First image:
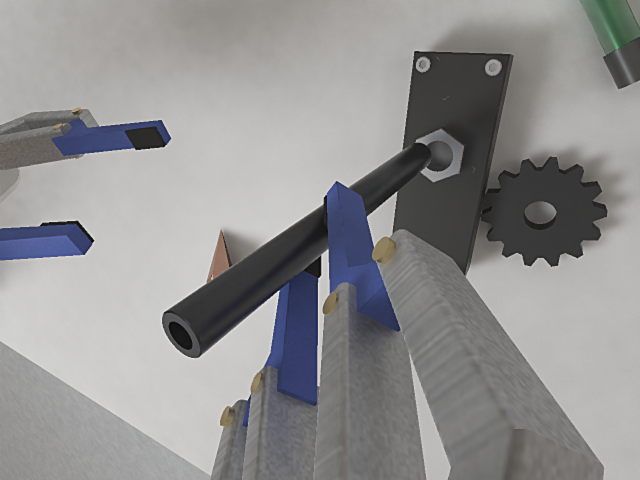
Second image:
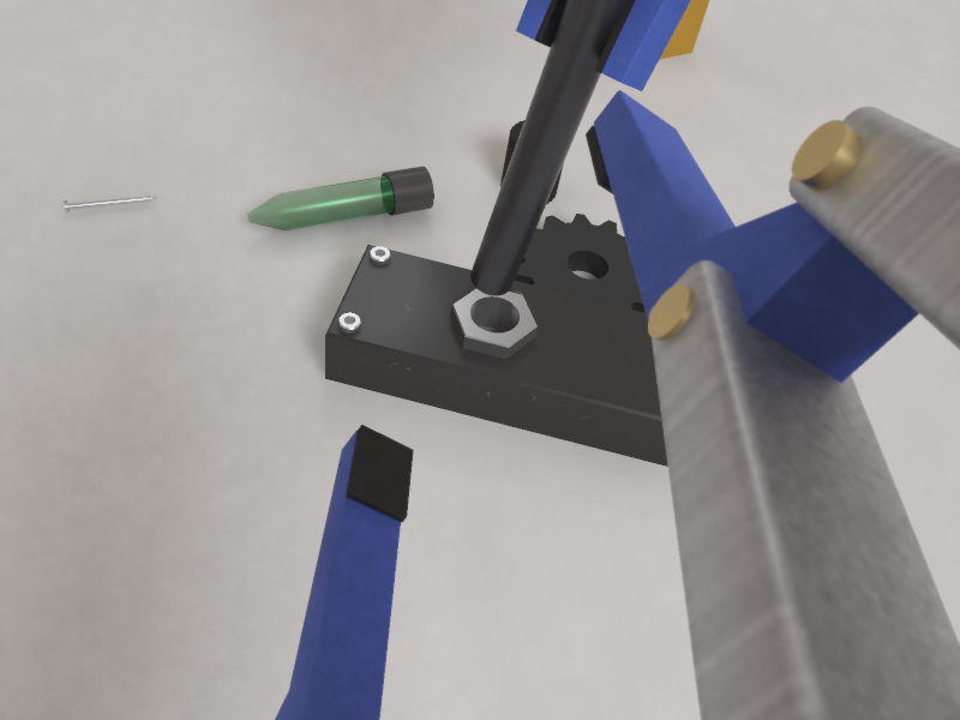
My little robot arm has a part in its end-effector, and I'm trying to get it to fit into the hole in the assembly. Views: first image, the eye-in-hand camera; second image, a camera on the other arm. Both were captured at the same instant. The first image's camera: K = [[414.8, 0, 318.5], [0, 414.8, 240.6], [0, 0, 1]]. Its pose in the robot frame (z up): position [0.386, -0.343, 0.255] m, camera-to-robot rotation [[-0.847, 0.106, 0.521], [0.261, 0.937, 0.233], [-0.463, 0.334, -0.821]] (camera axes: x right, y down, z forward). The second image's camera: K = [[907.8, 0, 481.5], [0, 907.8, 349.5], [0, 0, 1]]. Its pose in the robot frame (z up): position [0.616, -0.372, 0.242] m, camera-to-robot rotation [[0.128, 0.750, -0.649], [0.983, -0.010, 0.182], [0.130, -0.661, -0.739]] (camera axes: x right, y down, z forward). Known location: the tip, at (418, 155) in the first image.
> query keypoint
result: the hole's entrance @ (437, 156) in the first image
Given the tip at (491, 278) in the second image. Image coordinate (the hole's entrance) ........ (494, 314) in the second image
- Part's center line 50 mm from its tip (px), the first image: (366, 195)
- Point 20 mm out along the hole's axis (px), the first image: (426, 164)
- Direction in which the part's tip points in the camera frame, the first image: [0.54, -0.43, 0.72]
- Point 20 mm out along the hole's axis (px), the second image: (505, 264)
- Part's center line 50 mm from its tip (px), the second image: (543, 144)
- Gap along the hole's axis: 1.8 cm
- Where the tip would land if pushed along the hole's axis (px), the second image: (483, 323)
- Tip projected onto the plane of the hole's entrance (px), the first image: (428, 149)

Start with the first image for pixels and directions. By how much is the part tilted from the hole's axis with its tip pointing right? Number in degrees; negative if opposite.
5

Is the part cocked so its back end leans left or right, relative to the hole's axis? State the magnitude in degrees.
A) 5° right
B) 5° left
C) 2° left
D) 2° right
B

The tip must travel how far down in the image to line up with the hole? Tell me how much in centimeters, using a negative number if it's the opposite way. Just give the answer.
0.3

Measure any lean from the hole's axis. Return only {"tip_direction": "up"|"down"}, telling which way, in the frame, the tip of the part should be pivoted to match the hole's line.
{"tip_direction": "down"}

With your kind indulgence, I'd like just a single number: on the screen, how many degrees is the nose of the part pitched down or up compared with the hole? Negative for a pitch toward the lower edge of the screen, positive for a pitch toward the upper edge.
+7°
